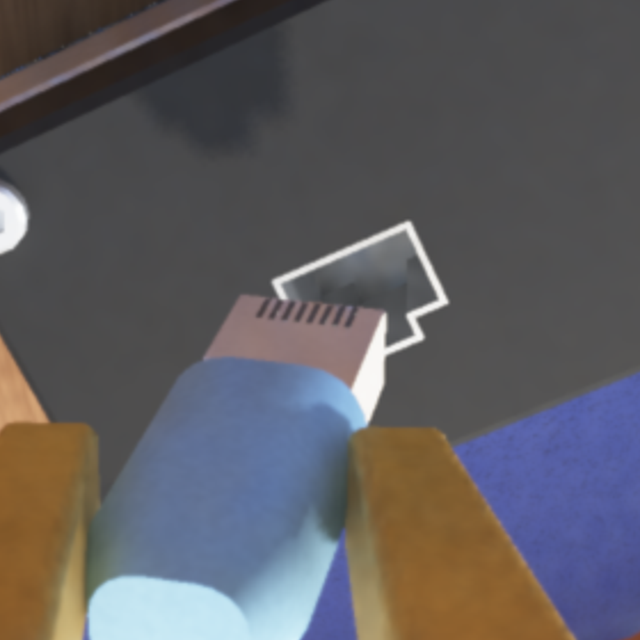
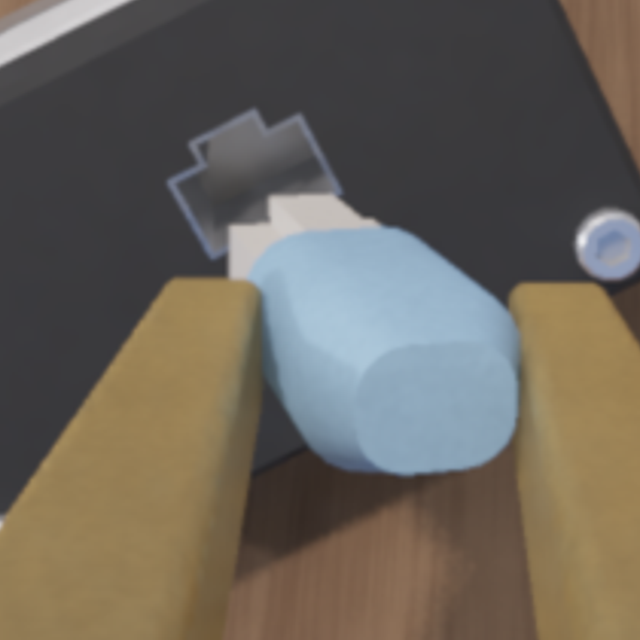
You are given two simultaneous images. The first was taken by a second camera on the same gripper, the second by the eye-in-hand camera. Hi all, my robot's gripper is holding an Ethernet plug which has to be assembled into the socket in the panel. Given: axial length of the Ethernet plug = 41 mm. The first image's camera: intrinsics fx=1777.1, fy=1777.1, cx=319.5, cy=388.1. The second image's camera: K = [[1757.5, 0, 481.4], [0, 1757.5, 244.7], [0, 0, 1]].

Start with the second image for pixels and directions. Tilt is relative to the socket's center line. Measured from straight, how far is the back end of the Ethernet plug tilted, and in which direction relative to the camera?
4°, toward the camera

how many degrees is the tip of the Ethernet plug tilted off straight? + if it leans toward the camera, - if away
-4°

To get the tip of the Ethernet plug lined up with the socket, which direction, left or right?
Left

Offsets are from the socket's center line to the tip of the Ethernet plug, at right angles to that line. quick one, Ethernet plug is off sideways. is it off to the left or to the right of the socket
to the right

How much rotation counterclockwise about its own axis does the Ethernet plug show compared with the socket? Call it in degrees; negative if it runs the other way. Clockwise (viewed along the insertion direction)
-27

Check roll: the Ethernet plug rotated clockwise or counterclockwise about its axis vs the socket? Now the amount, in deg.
Clockwise, 27 degrees

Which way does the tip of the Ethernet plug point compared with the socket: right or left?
Left

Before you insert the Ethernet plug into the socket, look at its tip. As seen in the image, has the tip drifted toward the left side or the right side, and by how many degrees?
The left side, 9 degrees

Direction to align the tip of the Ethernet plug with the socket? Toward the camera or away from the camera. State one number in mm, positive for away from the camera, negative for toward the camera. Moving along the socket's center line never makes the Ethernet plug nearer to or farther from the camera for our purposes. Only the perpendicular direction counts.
-2.1

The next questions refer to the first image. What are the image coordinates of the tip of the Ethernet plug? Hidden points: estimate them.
[312, 338]

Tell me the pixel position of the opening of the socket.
[360, 291]

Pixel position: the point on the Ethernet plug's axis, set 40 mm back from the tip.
[172, 628]

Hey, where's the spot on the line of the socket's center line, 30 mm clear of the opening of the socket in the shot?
[348, 432]

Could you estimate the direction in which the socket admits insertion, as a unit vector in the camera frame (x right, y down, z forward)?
[0.05, -0.39, 0.92]

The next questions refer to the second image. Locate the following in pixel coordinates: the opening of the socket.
[255, 187]

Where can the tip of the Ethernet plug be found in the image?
[301, 261]

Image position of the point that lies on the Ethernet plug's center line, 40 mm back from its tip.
[433, 403]

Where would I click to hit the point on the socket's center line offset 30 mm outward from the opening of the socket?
[262, 295]

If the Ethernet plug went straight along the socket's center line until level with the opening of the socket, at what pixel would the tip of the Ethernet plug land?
[293, 206]

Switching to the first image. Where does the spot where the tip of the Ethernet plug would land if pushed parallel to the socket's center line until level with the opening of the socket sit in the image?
[322, 270]

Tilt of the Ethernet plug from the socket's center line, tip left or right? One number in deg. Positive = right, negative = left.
+9
